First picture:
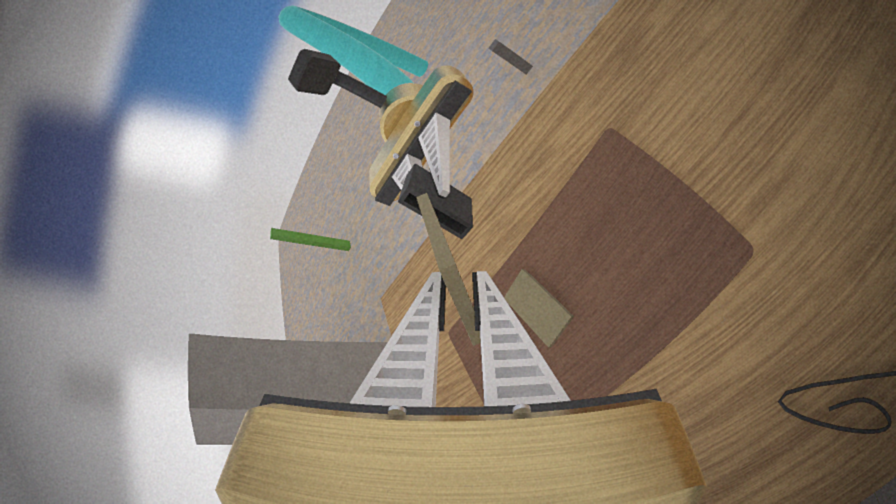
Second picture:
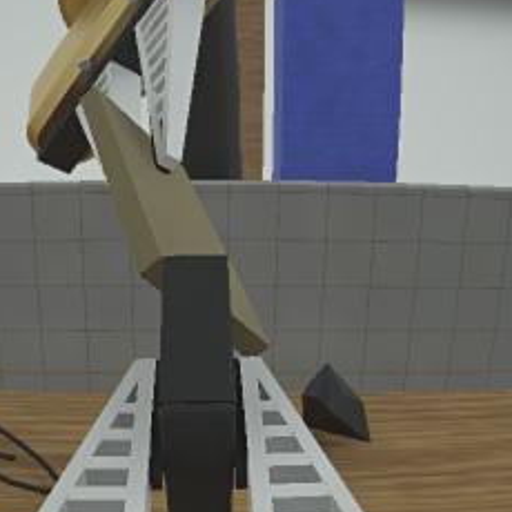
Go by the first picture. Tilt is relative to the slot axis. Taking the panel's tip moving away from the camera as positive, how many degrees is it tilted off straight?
11.1°
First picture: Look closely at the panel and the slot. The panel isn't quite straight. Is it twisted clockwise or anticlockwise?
clockwise
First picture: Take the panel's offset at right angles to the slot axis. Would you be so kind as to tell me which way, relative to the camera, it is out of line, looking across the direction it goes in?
Away from the camera
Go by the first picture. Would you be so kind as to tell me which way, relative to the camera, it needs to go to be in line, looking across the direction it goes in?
Toward the camera
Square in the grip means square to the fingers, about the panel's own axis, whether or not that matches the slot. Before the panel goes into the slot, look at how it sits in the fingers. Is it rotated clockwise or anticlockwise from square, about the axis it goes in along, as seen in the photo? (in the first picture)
It's rotated anticlockwise from square.
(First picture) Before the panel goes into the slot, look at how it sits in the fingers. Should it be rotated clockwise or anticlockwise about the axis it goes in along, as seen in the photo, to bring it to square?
It should be rotated clockwise.
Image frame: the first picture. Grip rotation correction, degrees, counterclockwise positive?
-17.8°
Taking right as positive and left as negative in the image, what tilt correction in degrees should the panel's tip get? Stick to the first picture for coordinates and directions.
10.8°
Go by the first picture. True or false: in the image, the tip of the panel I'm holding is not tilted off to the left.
False
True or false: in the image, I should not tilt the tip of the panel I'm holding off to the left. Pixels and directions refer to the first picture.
True
